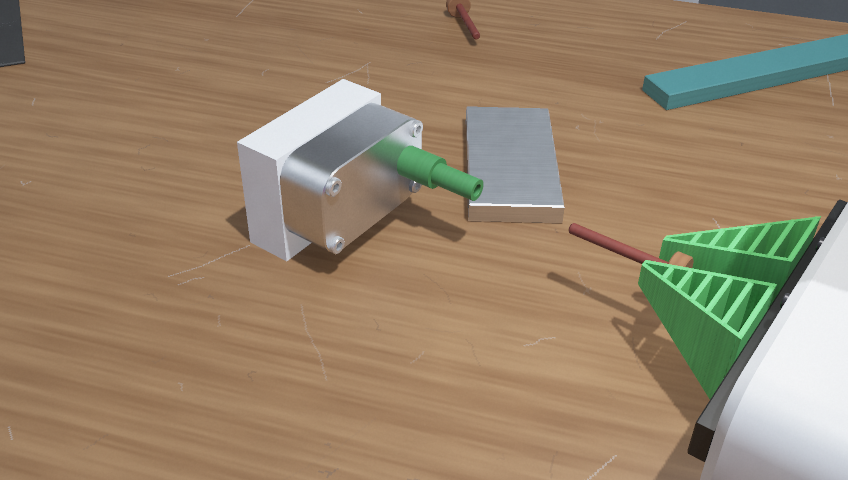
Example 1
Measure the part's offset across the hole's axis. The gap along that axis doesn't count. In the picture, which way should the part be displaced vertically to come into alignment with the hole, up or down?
Down
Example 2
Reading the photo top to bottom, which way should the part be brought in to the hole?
Toward the bottom
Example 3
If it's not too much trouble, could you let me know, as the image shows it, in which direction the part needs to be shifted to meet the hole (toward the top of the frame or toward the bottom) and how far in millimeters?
Toward the bottom of the frame, 0.7 mm
